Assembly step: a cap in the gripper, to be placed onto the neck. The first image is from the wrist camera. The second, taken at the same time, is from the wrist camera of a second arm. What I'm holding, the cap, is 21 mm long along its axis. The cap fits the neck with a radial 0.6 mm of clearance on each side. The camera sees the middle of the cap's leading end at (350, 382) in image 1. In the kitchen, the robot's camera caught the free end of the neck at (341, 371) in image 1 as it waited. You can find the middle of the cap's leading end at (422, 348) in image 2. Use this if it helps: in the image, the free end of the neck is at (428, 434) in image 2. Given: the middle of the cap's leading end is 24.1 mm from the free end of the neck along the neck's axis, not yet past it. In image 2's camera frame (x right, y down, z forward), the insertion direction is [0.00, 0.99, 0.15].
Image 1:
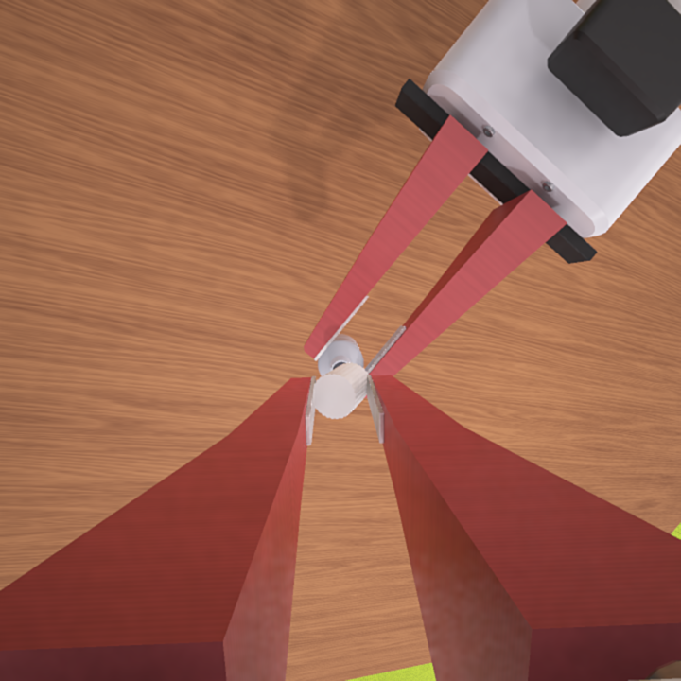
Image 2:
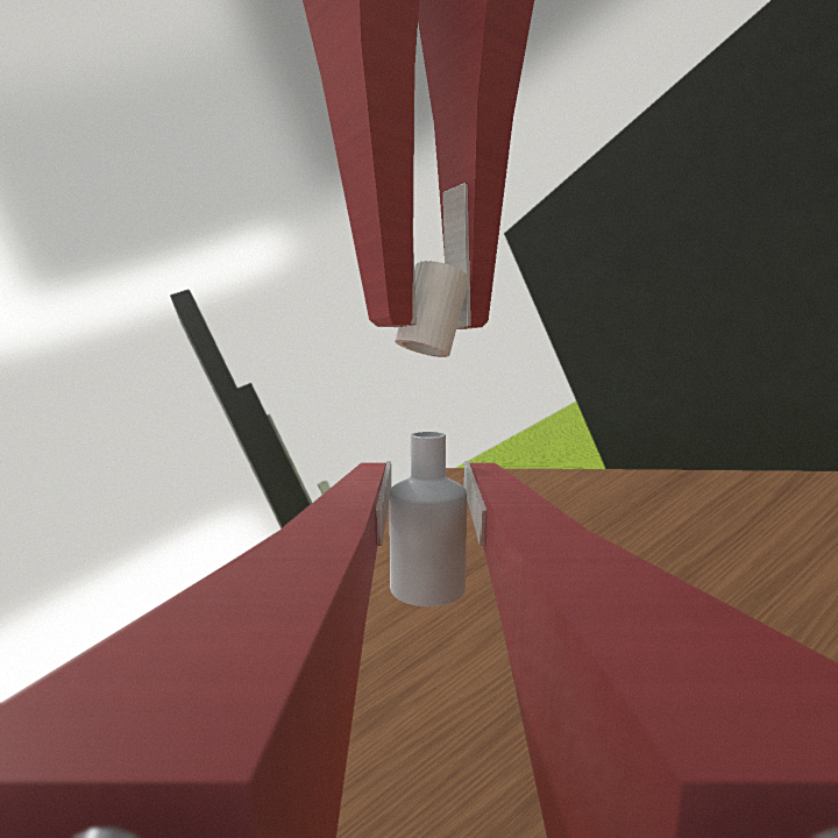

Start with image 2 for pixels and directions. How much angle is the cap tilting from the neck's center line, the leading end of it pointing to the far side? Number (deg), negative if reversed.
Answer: -12

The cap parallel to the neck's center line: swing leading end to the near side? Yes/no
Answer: No

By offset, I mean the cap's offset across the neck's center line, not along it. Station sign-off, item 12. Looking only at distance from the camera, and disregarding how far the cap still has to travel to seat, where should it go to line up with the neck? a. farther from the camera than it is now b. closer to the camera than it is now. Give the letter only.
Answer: a

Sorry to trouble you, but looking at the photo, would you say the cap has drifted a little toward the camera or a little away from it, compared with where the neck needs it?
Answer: toward

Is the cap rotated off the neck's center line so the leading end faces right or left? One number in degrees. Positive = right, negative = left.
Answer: -15

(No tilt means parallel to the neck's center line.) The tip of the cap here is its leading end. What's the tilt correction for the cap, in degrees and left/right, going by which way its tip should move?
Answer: 15° right
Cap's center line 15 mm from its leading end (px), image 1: (339, 391)
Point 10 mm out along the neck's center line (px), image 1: (342, 376)
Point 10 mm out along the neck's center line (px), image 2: (428, 399)
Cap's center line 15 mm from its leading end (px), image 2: (436, 296)
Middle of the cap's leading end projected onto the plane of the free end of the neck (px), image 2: (422, 436)
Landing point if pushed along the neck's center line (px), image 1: (348, 369)
